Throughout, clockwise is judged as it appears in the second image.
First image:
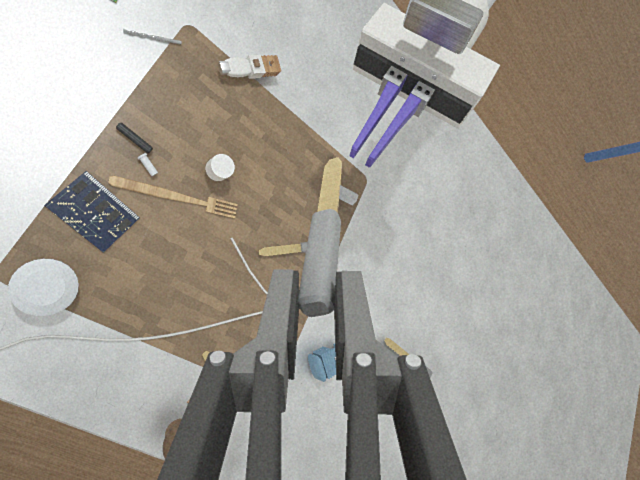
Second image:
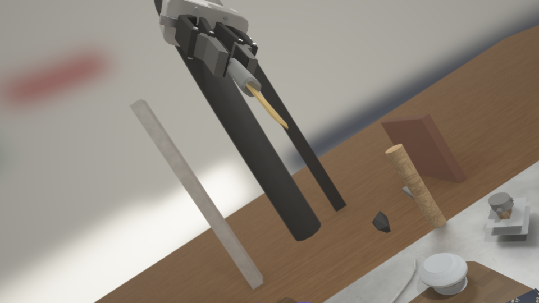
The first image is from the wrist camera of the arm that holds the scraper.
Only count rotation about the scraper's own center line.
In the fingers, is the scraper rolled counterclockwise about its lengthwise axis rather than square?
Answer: No

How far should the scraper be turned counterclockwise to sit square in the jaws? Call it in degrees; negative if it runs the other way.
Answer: 22
